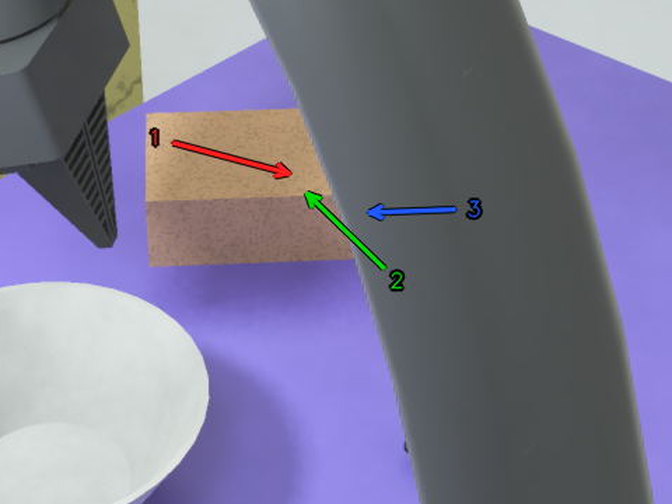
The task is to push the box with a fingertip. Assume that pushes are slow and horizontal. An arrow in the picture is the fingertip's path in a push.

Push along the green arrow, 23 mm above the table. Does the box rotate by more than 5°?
Yes
